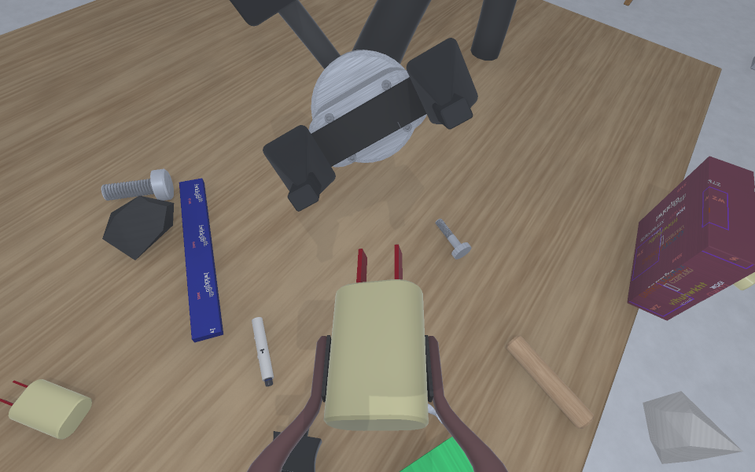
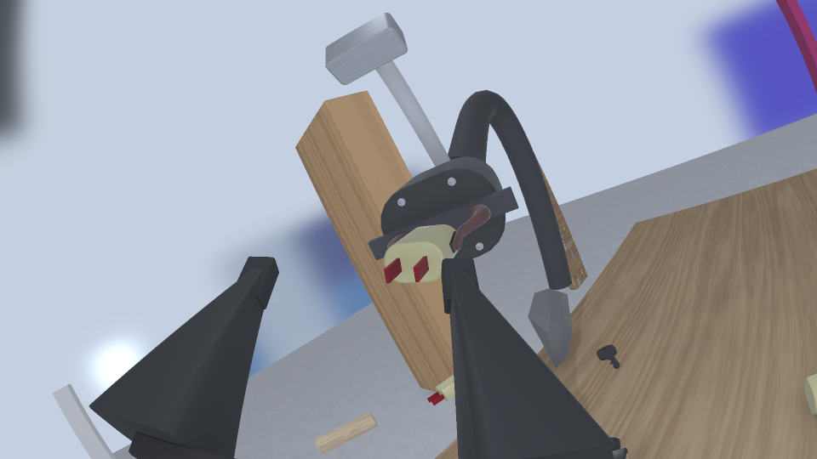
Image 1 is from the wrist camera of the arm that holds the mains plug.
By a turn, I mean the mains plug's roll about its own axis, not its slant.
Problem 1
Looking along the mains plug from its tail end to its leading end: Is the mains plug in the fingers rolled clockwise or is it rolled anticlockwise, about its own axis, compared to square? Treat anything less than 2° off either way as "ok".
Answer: Anticlockwise
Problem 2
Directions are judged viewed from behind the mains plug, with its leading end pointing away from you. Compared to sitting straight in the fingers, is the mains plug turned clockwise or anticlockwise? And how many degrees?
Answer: Anticlockwise, 14°
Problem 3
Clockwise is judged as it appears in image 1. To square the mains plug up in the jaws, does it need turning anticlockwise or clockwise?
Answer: Clockwise
